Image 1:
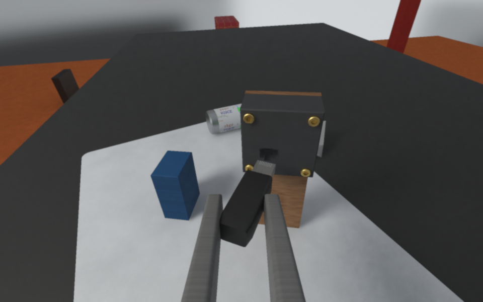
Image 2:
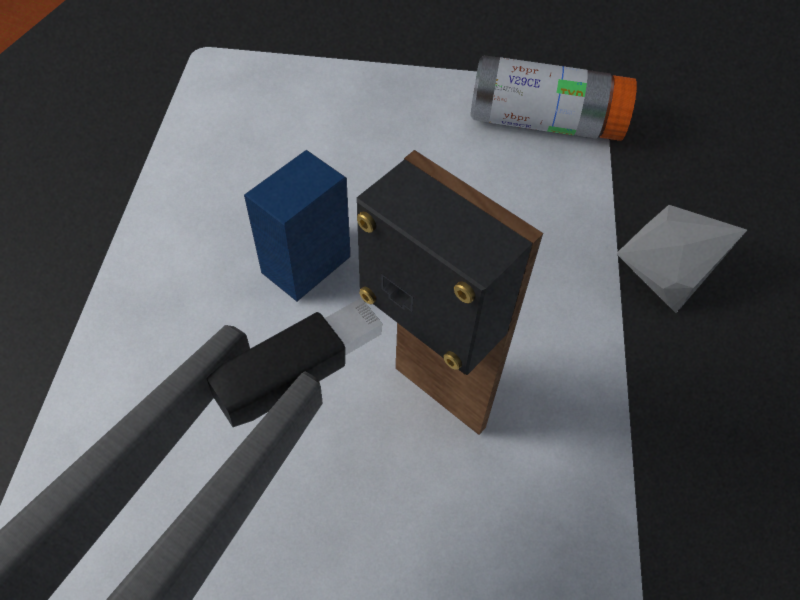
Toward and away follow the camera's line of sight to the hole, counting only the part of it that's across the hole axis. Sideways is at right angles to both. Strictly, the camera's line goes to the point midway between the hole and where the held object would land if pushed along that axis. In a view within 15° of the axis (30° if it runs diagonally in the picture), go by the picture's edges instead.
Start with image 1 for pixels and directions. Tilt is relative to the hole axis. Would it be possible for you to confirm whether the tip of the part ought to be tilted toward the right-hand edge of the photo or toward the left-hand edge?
It ought to be tilted toward the left-hand edge.
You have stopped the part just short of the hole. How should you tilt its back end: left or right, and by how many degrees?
Right, 12°
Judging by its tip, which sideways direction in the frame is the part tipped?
Right
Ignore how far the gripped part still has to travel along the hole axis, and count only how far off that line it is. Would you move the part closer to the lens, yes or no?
Yes
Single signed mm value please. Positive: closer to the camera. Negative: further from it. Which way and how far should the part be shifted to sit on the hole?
1
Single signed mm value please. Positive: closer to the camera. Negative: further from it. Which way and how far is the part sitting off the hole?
-1
